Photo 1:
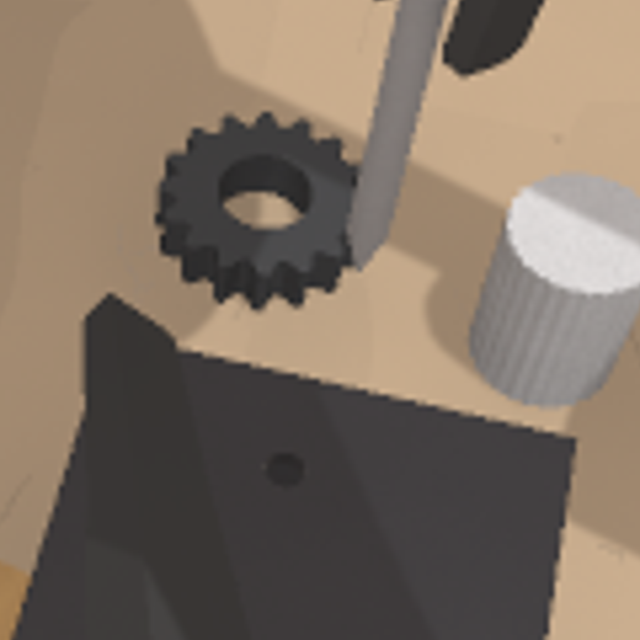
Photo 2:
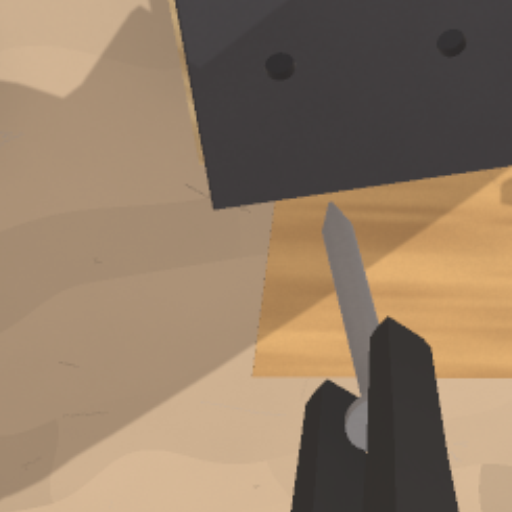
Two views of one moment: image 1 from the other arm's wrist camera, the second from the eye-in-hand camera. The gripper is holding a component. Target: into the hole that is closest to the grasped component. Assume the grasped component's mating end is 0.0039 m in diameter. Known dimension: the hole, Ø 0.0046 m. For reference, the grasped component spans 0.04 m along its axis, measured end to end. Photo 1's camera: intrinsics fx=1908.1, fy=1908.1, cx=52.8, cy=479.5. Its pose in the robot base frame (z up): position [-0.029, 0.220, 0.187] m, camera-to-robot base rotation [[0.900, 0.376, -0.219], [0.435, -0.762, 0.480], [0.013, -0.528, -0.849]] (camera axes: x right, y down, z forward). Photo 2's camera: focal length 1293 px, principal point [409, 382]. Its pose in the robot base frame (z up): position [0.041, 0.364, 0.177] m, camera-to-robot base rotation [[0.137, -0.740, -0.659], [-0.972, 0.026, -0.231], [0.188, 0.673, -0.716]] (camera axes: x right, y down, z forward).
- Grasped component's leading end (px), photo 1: [358, 269]
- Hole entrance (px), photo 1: [285, 469]
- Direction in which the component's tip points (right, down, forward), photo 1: [-0.01, 0.53, 0.85]
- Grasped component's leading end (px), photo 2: [330, 203]
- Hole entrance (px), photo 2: [280, 66]
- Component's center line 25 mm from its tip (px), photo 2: [363, 331]
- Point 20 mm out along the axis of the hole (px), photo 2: [297, 139]
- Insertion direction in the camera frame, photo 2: [-0.19, -0.67, 0.72]
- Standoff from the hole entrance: 39.9 mm
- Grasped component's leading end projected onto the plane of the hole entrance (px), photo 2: [291, 47]
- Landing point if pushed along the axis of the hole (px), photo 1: [305, 489]
